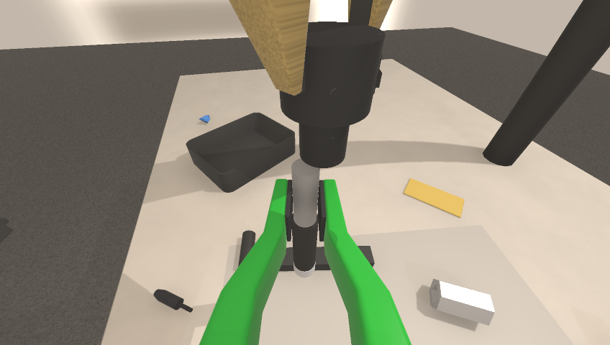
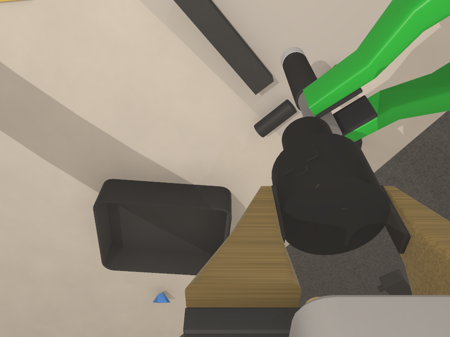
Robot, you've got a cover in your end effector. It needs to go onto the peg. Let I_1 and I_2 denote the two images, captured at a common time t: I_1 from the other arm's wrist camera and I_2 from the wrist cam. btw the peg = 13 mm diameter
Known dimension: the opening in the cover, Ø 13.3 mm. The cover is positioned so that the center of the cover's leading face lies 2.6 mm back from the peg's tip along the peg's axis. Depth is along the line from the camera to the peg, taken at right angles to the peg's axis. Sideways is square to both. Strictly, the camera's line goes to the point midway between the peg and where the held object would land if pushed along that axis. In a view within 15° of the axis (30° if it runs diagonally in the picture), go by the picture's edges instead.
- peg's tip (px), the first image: (305, 166)
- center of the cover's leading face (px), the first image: (322, 153)
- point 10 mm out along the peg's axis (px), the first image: (306, 149)
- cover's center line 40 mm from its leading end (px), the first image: (327, 62)
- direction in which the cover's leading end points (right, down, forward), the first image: [0.01, 0.74, 0.68]
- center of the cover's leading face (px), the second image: (306, 137)
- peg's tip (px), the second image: (327, 138)
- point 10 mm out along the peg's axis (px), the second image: (332, 151)
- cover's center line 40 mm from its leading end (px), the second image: (327, 200)
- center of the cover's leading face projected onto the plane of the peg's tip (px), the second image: (305, 134)
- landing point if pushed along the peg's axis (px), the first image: (321, 157)
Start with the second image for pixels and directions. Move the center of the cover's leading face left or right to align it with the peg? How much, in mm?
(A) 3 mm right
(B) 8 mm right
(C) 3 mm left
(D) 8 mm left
B
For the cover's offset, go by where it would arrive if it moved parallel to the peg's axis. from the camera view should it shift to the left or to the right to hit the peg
to the right
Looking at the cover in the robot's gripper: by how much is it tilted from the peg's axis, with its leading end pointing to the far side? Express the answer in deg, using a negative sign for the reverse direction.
-1
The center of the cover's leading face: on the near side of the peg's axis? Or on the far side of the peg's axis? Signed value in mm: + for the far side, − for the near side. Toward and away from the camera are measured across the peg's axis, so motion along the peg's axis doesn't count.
-6
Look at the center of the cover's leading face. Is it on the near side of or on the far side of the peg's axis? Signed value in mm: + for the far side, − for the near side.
-6
